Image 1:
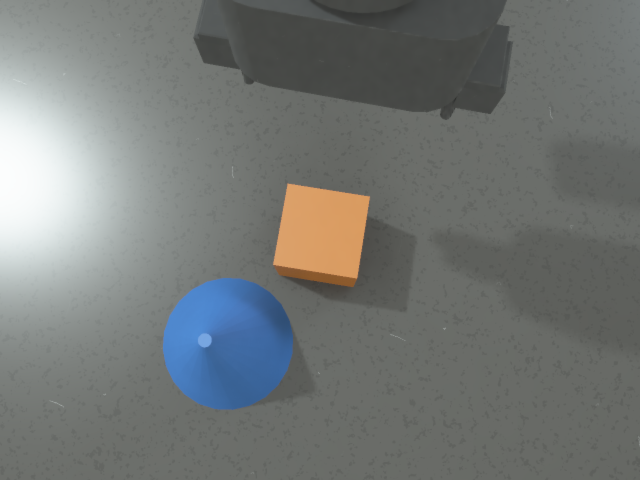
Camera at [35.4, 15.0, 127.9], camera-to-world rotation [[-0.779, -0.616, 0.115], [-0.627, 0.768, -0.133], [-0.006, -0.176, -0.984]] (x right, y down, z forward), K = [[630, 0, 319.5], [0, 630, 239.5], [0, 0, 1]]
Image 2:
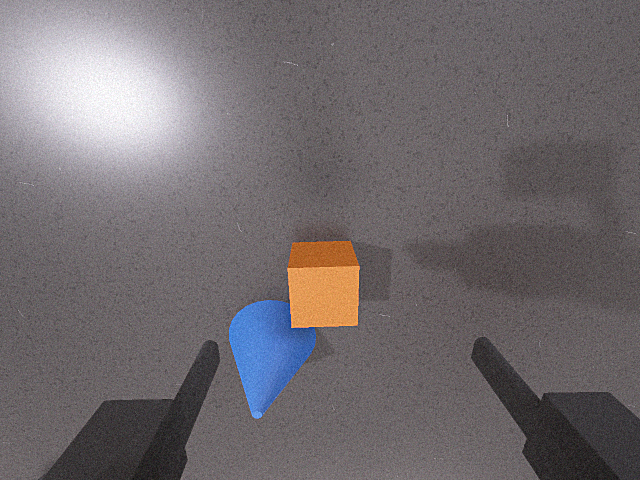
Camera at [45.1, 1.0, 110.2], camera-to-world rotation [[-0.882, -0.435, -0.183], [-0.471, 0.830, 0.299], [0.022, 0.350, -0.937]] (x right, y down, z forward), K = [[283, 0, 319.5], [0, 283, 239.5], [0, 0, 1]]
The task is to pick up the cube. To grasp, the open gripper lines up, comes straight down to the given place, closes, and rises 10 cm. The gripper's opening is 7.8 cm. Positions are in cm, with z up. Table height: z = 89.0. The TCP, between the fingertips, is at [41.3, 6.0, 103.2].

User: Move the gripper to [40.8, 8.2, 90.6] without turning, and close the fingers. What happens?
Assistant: It's held firmly, and lifts cleanly.

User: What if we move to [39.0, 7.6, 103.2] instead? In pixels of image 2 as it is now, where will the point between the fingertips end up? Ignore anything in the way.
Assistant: [382, 408]

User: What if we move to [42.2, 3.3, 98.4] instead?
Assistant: [348, 218]

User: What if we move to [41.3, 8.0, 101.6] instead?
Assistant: [317, 355]

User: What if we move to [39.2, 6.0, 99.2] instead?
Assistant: [376, 304]
